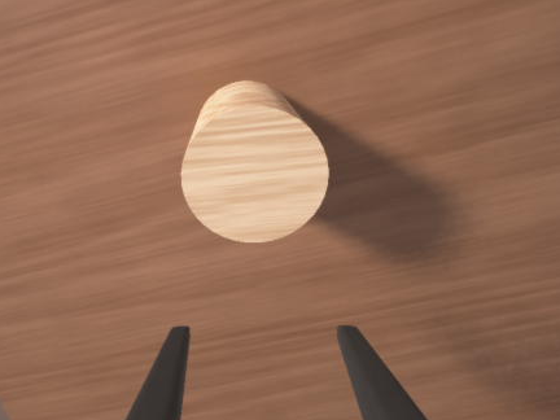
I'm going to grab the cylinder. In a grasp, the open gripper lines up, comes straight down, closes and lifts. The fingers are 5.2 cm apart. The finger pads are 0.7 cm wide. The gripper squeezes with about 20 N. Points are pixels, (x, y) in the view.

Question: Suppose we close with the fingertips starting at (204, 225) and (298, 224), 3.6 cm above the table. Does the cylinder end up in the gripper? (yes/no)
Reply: no
